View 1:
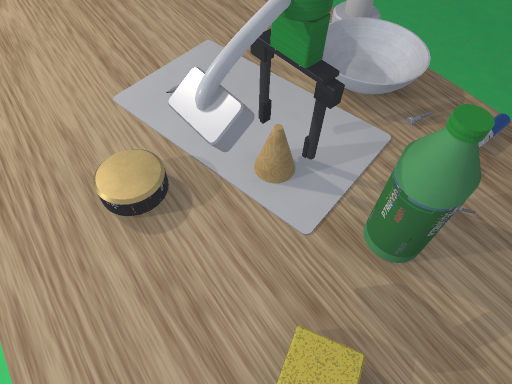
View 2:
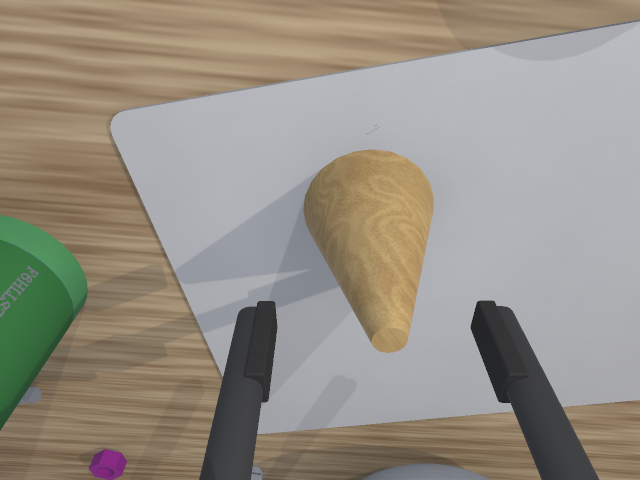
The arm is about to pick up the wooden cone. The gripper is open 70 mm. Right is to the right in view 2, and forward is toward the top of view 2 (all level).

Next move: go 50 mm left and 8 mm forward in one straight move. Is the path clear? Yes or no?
No
